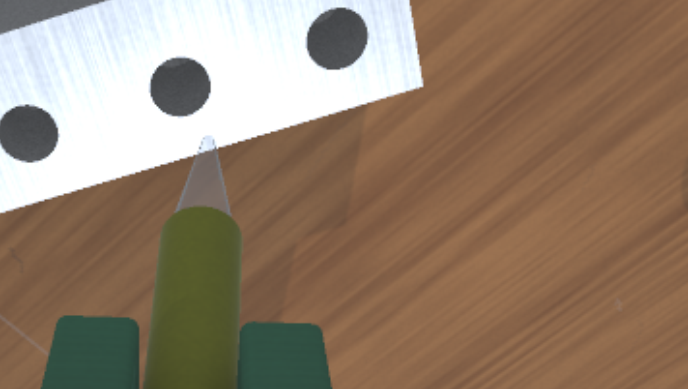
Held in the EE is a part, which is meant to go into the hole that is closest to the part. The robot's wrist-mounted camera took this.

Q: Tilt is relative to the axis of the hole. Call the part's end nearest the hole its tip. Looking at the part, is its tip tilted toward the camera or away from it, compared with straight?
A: toward
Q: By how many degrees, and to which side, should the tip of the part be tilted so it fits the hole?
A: 9° to the left
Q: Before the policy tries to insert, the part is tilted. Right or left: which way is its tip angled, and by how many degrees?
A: Right, 9 degrees
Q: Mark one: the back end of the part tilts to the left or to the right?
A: left
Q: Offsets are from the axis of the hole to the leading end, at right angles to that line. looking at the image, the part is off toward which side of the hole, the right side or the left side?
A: the right side
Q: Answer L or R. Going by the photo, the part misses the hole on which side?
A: R
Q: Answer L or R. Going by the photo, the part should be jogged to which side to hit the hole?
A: L
